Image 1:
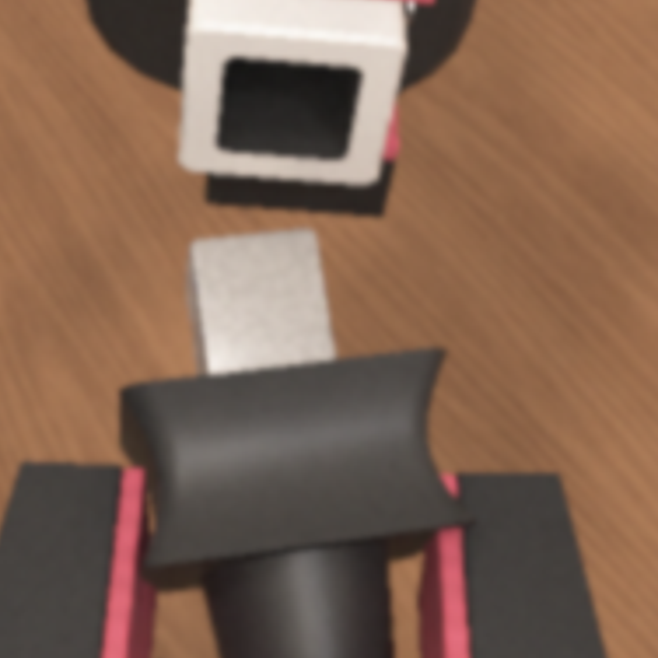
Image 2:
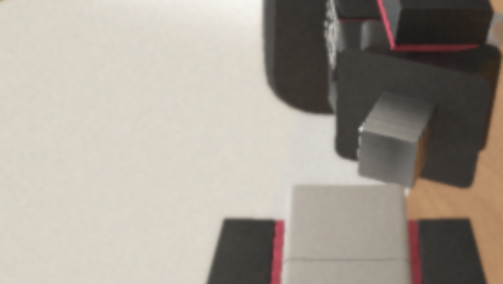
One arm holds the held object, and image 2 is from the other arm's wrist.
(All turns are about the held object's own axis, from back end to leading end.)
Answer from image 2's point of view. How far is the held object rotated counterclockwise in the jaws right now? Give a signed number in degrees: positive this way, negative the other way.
6
